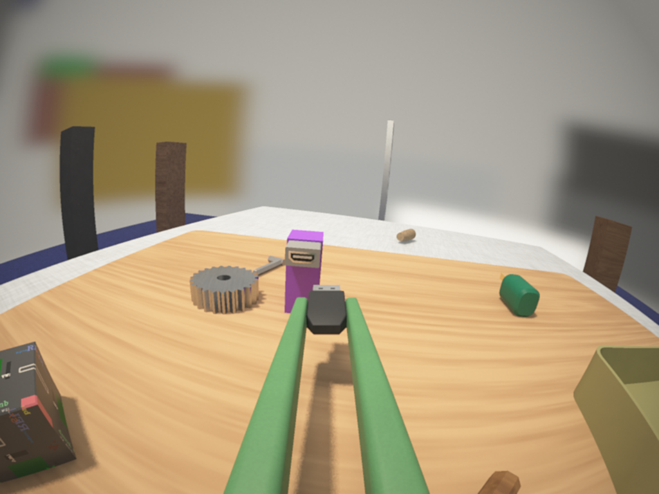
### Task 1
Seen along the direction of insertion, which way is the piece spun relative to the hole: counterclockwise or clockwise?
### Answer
It's spun counterclockwise.
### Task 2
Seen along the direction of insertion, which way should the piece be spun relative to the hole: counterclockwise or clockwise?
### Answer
It should be spun clockwise.
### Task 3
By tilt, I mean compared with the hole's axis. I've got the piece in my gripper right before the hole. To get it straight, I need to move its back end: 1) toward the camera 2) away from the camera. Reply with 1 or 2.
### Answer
1
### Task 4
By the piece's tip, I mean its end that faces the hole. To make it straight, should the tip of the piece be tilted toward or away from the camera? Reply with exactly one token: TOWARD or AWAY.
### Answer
AWAY
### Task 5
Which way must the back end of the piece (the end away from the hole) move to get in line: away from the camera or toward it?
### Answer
Toward it
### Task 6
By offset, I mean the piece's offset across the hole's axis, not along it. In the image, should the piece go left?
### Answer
Yes
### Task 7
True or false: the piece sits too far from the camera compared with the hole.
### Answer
True
